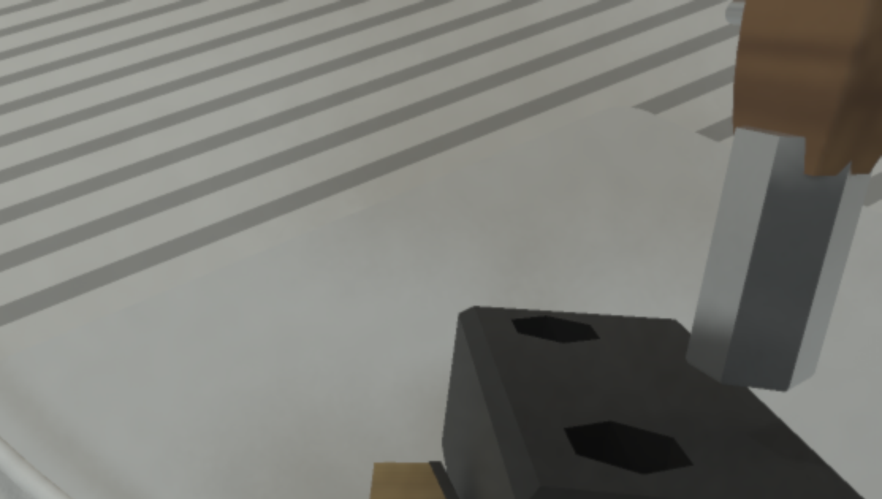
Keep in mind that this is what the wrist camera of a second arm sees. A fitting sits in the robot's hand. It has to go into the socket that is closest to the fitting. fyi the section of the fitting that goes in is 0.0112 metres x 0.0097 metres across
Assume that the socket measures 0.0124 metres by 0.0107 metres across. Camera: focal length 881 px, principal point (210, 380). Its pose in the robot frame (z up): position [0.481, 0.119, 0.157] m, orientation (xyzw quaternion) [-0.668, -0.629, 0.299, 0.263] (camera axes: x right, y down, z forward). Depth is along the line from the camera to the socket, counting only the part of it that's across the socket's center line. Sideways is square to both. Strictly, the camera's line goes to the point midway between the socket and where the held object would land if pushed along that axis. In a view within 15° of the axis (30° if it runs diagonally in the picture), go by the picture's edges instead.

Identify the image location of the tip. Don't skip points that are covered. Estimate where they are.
(747, 370)

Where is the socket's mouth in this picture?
(625, 445)

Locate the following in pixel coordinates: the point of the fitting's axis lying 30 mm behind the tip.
(828, 48)

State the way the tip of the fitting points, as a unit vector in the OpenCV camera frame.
[0.01, 0.92, 0.40]

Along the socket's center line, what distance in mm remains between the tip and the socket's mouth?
7.1 mm

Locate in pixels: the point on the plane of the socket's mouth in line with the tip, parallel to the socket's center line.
(730, 434)

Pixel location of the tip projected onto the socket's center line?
(640, 379)

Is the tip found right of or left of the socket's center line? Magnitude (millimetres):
right, 8.8 mm

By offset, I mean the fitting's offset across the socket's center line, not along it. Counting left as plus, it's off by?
-8.8 mm

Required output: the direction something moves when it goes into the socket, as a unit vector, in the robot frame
[0.36, -0.10, -0.93]

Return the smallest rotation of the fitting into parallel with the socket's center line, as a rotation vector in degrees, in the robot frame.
[-2, -2, -1]

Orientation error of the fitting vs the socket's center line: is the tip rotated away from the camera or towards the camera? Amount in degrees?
away, 2.5°

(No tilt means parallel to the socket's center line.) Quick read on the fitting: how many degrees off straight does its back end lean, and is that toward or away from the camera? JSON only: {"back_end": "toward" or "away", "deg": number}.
{"back_end": "toward", "deg": 2.5}

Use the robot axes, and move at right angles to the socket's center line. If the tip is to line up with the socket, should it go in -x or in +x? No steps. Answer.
+x

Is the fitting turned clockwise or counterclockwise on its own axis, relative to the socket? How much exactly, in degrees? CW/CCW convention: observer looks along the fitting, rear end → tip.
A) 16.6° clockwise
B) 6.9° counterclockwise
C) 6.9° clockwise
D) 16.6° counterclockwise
D

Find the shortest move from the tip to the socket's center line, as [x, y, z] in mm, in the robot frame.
[2.5, -12.1, 2.2]

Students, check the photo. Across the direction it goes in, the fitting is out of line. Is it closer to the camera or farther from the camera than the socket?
Farther

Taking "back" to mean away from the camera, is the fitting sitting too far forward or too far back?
too far back
